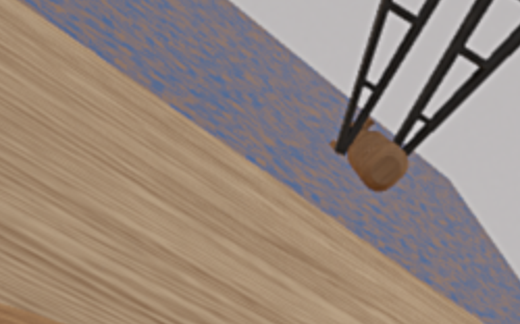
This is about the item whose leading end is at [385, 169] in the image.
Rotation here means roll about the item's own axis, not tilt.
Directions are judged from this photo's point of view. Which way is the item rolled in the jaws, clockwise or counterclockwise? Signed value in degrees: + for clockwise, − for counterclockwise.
17

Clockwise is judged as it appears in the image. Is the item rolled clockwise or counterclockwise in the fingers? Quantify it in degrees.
Clockwise, 17 deg

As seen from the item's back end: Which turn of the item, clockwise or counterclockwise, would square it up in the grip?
Clockwise

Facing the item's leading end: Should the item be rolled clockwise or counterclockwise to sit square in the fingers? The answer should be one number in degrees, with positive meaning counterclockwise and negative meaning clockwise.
17
